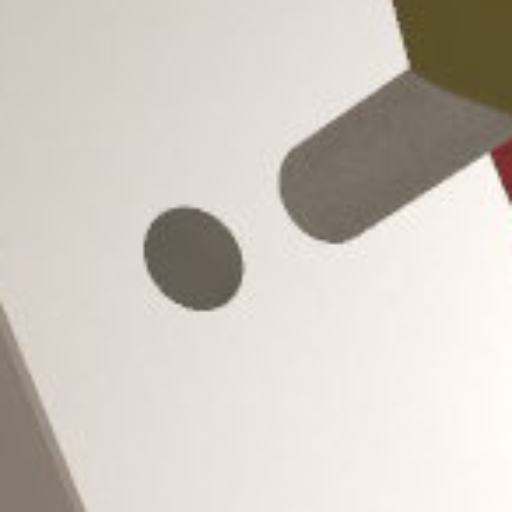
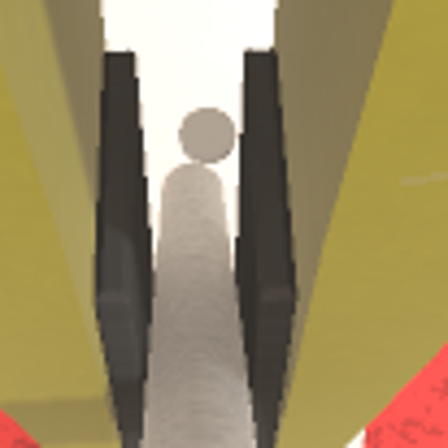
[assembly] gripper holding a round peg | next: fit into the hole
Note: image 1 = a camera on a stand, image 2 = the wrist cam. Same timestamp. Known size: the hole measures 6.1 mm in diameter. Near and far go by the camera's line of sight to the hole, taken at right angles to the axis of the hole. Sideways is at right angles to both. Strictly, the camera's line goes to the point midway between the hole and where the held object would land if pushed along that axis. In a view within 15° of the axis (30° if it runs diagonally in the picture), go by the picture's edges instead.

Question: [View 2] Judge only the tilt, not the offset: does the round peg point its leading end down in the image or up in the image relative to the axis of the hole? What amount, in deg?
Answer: 3 degrees up
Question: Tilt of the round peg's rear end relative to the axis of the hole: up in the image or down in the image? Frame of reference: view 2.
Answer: down
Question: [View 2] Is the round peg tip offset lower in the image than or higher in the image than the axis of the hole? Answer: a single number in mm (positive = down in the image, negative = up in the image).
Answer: 2
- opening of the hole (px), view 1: (193, 258)
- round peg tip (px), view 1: (323, 193)
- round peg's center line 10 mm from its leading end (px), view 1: (421, 128)
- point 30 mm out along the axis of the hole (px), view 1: (460, 44)
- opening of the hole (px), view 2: (207, 136)
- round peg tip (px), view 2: (192, 191)
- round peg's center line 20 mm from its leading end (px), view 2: (194, 270)
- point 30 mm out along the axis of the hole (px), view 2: (215, 208)
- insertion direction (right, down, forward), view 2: [-0.03, -0.36, 0.93]
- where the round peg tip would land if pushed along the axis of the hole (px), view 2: (191, 155)
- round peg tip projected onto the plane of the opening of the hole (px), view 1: (186, 301)
